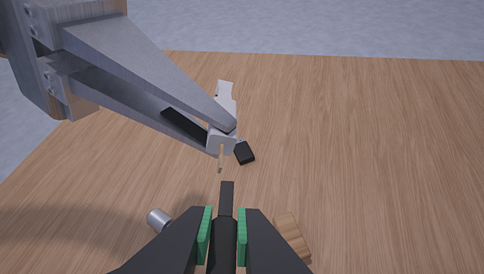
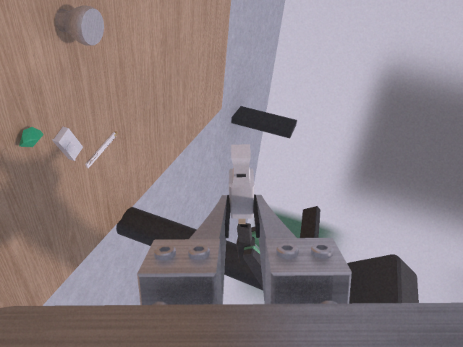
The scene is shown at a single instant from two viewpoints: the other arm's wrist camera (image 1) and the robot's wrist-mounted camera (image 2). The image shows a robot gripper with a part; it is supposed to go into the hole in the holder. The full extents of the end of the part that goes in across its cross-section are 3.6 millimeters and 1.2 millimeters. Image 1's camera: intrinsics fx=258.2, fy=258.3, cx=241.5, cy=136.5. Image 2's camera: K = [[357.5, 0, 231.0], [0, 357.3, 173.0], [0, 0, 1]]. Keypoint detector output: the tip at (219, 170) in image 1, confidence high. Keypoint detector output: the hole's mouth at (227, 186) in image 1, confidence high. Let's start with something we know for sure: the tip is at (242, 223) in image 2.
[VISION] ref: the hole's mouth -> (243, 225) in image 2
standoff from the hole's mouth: 6.8 mm
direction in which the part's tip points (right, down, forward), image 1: [0.02, 0.70, -0.71]
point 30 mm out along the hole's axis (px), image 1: (231, 130)
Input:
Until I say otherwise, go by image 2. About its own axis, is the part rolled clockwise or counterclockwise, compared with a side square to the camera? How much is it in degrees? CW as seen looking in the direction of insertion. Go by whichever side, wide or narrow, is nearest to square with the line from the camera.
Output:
Unclear from this view: probably between 27° clockwise and 15° counterclockwise. I'd look again from closer, or from another side.
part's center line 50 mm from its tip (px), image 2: (240, 154)
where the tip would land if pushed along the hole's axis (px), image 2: (242, 230)
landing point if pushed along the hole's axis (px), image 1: (218, 185)
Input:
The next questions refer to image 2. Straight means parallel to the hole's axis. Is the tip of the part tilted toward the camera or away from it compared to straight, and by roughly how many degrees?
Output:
Away from the camera, 3°
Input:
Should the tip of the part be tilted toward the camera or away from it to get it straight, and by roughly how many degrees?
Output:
Toward the camera, 3°
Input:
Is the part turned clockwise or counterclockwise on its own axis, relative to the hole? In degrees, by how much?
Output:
Hard to tell from this view: somewhere between 5° counterclockwise and 38° counterclockwise. I'd look again from closer, or from another side.
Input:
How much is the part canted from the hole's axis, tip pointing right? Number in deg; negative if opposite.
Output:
-3
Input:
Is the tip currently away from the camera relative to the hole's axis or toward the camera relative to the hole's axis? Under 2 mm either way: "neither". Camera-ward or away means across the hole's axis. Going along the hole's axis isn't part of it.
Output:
toward
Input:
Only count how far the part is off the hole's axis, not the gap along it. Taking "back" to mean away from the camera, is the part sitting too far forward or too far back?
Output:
too far forward
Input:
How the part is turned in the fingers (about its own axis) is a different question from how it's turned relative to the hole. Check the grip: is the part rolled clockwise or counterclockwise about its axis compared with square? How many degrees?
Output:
Hard to tell from this view: somewhere between 12° clockwise and 21° counterclockwise. I'd look again from closer, or from another side.
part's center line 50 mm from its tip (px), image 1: (223, 89)
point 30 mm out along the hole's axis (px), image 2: (239, 188)
